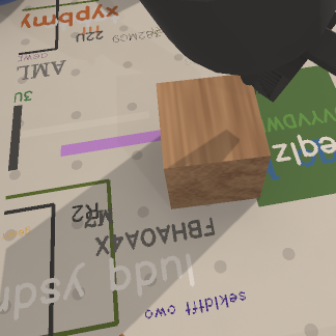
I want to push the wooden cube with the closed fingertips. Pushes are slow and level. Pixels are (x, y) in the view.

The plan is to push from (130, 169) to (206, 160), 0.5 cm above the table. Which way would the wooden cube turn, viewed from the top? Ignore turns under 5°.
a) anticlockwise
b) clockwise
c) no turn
c

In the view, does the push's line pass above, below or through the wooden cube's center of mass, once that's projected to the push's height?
Through it

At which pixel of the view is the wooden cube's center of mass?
(209, 142)

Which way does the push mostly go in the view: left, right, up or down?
right
